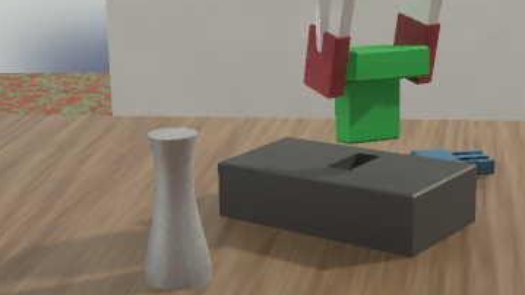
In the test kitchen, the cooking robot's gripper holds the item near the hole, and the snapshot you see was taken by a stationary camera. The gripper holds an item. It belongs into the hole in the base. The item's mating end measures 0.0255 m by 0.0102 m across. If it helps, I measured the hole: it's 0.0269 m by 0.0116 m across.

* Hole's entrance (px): (353, 161)
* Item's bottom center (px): (367, 140)
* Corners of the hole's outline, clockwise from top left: (326, 166), (358, 152), (381, 156), (349, 170)
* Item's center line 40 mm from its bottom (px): (366, 48)
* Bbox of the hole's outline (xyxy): [326, 152, 381, 170]
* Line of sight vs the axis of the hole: 74°
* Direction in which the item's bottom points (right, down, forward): [0.06, 0.99, 0.15]
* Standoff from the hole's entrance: 1.28 cm
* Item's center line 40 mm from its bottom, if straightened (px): (368, 49)
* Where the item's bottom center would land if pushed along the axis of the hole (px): (367, 168)
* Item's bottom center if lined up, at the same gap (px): (353, 133)
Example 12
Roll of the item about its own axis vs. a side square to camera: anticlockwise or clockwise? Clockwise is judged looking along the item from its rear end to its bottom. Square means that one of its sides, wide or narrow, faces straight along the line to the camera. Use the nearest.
Anticlockwise
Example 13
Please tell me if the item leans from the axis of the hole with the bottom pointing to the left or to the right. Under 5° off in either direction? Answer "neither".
neither
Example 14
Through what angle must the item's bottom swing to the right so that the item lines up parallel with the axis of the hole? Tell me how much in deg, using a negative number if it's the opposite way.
-1
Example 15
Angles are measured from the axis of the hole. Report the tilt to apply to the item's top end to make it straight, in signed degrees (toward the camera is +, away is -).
+7°
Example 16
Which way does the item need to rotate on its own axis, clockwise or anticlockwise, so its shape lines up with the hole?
Anticlockwise
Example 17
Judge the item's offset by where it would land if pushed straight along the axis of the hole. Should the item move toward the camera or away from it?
away
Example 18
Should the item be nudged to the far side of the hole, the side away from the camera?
Yes
